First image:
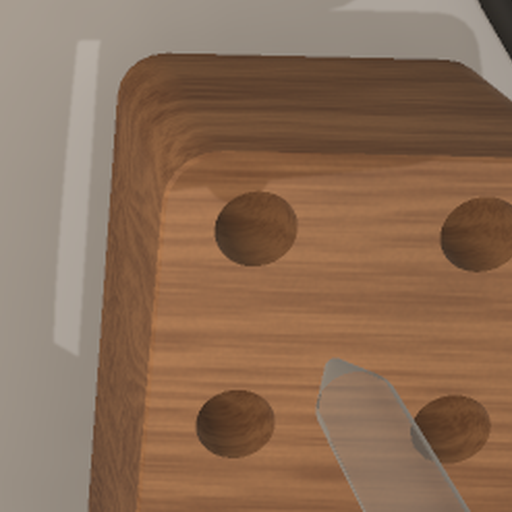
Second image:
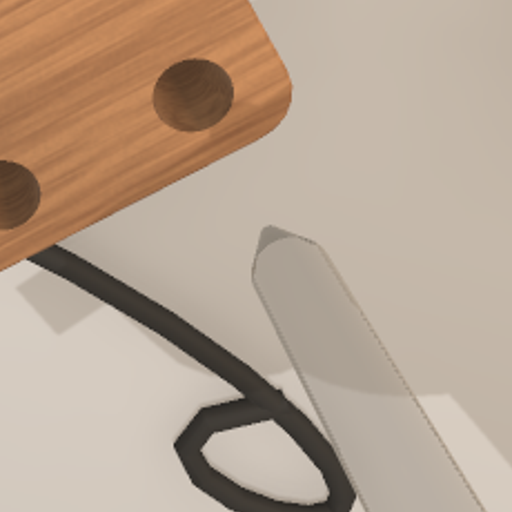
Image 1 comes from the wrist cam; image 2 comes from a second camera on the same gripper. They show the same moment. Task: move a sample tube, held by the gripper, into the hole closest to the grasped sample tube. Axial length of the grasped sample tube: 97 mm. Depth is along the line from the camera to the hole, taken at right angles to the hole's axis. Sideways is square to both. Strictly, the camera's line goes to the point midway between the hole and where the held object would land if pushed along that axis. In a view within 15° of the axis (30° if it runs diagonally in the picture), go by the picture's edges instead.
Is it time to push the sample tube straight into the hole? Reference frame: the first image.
Yes. It's lined up and straight, so slide it straight in.
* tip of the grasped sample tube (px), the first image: (334, 366)
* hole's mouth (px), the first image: (256, 229)
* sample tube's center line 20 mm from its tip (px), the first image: (396, 476)
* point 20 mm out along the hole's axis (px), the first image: (295, 299)
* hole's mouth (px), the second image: (193, 95)
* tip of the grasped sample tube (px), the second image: (269, 233)
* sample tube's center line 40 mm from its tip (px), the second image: (407, 480)
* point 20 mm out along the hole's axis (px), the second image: (231, 163)
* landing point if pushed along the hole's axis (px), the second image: (193, 97)
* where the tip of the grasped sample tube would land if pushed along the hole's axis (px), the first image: (256, 227)
